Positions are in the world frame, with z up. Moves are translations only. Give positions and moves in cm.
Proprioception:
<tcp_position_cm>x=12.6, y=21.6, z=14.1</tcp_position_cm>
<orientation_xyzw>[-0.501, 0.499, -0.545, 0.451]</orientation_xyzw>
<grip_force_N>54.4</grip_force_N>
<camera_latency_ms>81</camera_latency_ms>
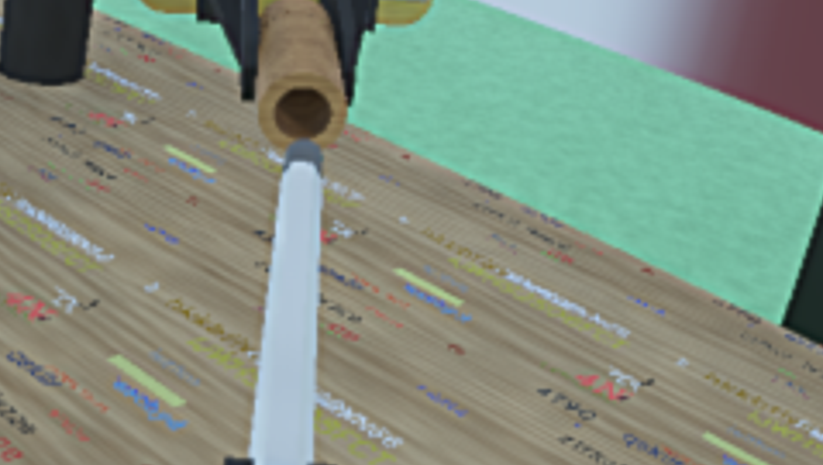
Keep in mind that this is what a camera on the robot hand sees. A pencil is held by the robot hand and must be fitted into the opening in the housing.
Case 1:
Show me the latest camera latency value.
81 ms
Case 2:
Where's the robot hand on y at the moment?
21.6 cm
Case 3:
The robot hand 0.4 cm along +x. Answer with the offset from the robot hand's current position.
x=0.4, y=0.0, z=0.0
